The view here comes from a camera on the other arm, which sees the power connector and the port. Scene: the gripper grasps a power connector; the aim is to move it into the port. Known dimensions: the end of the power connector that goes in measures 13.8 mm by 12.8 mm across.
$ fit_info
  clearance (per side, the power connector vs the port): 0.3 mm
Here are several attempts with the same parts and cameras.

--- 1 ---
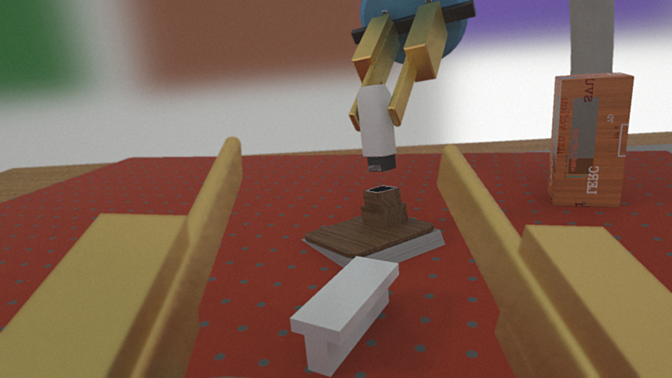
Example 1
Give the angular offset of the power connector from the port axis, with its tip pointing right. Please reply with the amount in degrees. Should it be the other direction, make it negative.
-2
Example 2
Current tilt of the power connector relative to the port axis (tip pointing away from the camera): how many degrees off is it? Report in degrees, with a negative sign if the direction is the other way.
-1
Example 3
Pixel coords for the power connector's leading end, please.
(381, 169)
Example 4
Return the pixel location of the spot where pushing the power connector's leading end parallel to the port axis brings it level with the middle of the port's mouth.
(383, 189)

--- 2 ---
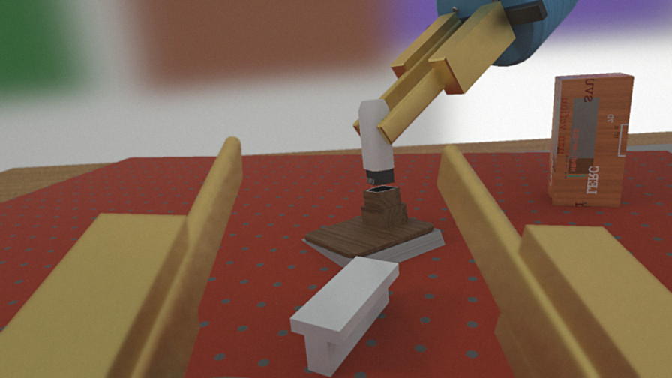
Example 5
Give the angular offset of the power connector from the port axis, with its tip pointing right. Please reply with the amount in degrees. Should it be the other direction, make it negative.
-2
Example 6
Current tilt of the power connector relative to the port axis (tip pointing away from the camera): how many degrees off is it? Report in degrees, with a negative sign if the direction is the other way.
3
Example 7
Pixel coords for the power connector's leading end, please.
(379, 182)
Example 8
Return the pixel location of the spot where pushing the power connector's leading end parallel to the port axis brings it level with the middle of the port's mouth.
(380, 189)

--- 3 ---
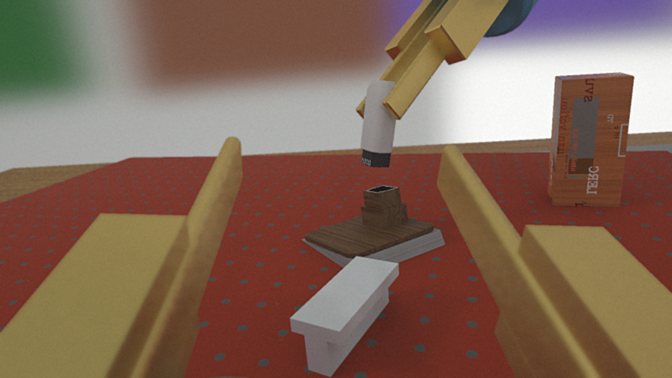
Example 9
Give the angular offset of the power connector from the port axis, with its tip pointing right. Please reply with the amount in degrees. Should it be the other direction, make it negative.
-14
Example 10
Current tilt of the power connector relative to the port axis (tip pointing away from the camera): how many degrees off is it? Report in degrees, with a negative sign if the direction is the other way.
2
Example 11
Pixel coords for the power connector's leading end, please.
(374, 165)
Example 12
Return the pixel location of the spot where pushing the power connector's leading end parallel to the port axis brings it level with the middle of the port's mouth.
(377, 189)

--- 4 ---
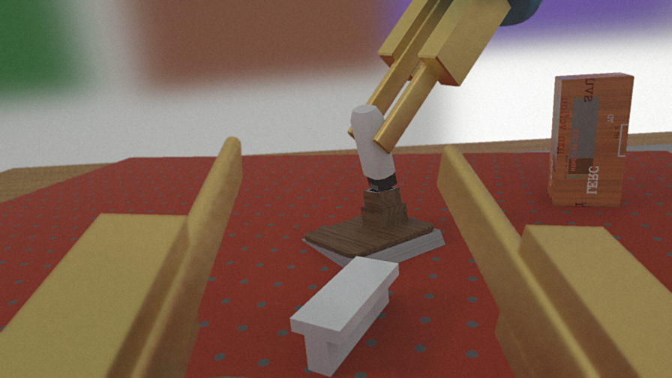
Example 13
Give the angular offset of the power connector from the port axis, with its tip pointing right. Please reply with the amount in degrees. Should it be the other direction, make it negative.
5
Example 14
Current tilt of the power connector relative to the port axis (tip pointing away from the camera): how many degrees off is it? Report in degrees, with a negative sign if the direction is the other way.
17
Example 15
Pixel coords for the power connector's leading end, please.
(382, 185)
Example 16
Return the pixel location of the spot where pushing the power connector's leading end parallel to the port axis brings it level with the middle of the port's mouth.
(382, 189)
